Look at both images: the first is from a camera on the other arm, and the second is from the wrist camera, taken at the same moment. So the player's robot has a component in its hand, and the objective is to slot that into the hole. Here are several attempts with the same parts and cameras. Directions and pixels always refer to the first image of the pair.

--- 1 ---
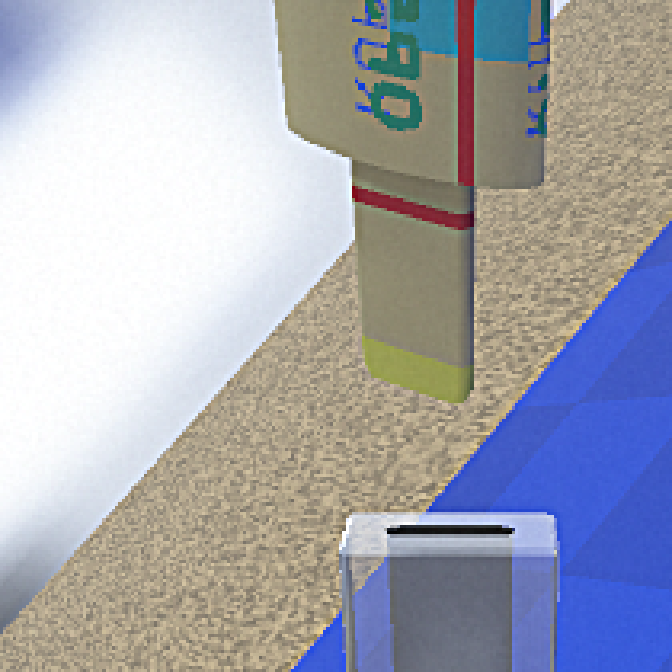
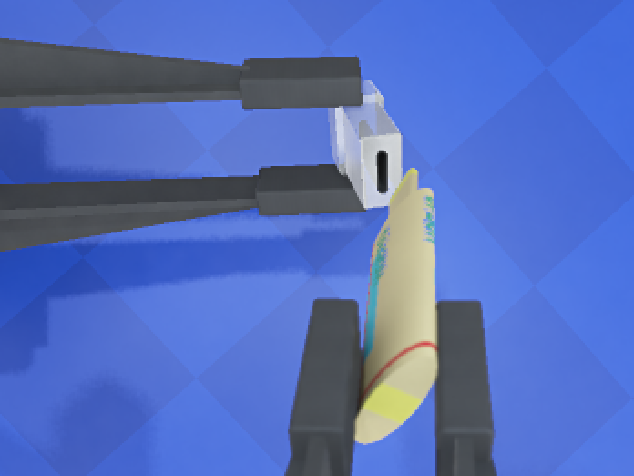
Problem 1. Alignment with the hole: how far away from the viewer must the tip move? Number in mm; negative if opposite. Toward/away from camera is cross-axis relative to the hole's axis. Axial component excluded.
-2.0
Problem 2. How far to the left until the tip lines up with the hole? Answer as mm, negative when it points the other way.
-2.5
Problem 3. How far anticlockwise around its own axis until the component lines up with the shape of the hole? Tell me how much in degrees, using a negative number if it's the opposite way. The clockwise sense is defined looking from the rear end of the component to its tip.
31.1
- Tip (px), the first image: [418, 385]
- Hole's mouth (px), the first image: [450, 530]

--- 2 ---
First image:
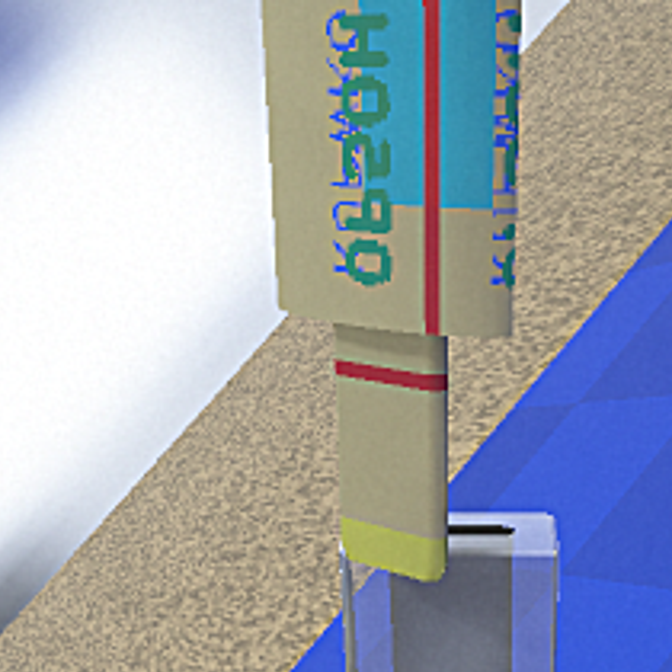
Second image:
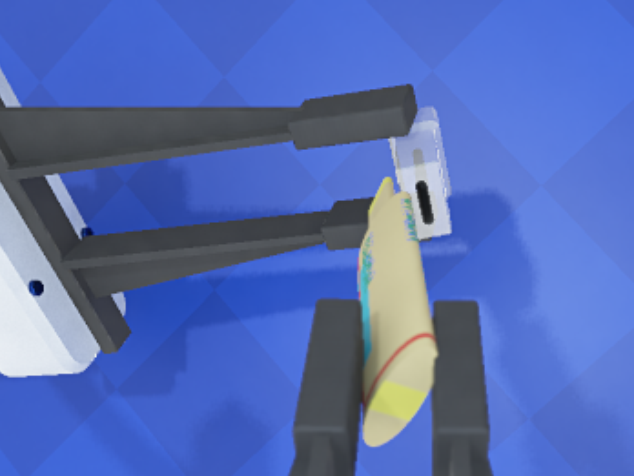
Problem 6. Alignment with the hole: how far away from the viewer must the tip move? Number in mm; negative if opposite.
9.6
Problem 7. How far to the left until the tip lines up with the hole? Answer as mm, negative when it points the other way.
-4.9
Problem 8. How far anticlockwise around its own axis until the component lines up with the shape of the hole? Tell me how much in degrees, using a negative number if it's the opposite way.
37.3
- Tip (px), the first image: [393, 567]
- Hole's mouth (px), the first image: [450, 530]

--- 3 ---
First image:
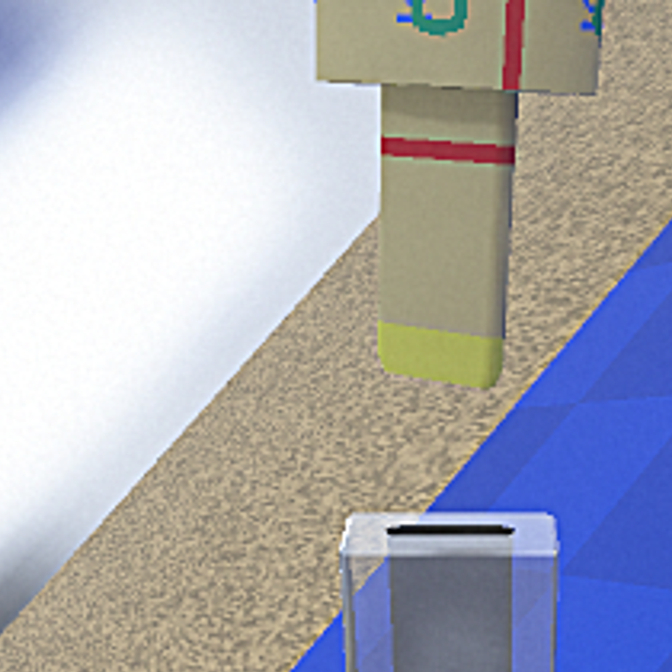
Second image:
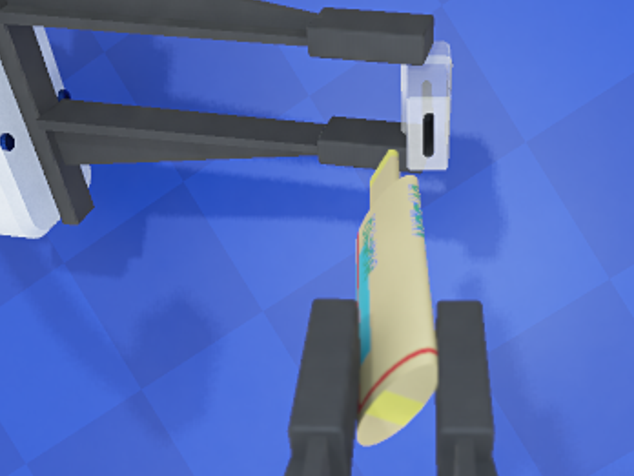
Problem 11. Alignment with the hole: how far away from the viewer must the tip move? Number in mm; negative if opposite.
10.8
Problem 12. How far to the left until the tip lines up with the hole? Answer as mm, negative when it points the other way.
-0.7
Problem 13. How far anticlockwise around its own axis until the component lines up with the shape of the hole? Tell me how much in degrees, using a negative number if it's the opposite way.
31.2
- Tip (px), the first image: [438, 378]
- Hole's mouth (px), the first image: [450, 530]
